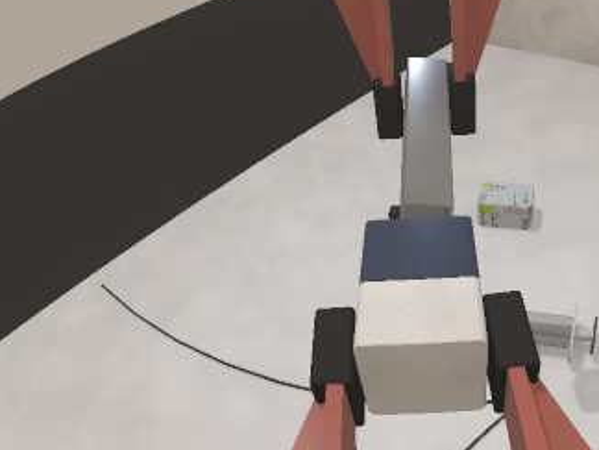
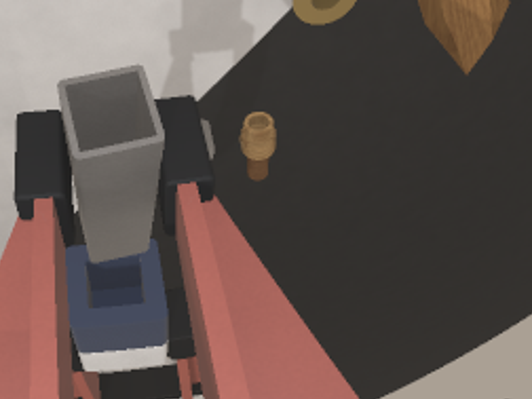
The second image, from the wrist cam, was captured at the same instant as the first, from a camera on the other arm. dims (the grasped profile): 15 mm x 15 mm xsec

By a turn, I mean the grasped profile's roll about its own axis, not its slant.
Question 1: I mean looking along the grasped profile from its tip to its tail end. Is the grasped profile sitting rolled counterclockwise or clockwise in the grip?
Clockwise
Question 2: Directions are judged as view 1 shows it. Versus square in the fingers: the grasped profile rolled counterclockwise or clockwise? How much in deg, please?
Clockwise, 8°
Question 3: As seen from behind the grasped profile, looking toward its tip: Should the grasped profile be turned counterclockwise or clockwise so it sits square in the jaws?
Clockwise
